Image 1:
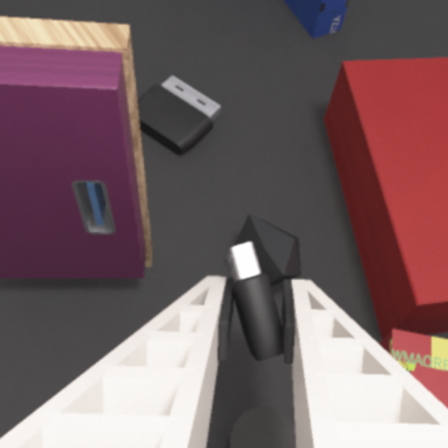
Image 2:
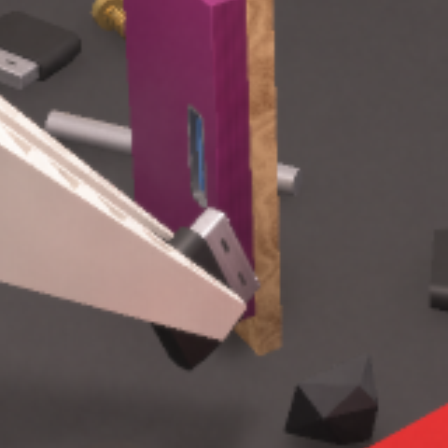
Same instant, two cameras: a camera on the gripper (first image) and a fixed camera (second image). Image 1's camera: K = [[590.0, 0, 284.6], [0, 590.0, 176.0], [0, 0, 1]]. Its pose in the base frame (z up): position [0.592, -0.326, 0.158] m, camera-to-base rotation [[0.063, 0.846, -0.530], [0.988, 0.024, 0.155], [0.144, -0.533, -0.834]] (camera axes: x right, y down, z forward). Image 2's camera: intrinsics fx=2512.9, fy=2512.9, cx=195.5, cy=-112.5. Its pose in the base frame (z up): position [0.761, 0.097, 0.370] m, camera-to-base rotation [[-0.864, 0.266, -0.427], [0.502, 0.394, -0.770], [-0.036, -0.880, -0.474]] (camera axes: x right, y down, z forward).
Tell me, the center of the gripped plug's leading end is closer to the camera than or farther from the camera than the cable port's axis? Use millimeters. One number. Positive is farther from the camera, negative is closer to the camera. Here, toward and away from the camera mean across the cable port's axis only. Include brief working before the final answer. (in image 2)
Image 2: leading end at x=235, y=247, cable port at x=197, y=157
Image 1: leading end at x=238, y=249, cable port at x=95, y=209
Let g be the gap along the axis, d the offset away from image 2's camera, and s the offset downward in image 2
s ≈ 23.1 mm
In image 2 it looks -1.3 mm out along the axis: 0.92 g + 0.4 d - 0.01 s = -1.3
In image 1 it looks 36.1 mm across the axis (right is positive): -0.65 d + 0.76 s = 36.1
Solving: g = 11.2 mm, d = -28.5 mm
Answer: -28.5

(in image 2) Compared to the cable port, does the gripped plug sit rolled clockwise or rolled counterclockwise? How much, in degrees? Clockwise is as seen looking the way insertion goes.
5° counterclockwise

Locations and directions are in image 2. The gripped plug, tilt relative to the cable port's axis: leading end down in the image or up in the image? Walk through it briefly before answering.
Leading end at x=235, y=247
20 mm back along its center line: x=180, y=308
If it were straight, that would be at x=159, y=275
The difference has a component of 37.8 px down in the image
At about 4.43 px/mm, that's 37.8 / 4.43 = 8.5 mm
Its tail end leans asin(8.5 / 20) = 25° that way, so its leading end points up in the image
Answer: up
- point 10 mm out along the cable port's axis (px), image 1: x=90, y=244
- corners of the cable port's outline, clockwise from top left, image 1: x=75, y=182, x=101, y=182, x=112, y=232, x=89, y=232
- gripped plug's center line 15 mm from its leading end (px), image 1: x=254, y=306
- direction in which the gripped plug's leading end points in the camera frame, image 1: [-0.29, -0.94, 0.17]
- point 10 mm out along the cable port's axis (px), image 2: x=161, y=169
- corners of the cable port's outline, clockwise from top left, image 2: x=189, y=106, x=201, y=118, x=205, y=206, x=193, y=195
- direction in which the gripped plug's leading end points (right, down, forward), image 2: [0.63, -0.63, 0.45]
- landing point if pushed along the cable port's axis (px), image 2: x=275, y=231
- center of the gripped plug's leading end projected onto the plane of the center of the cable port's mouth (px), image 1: x=237, y=211
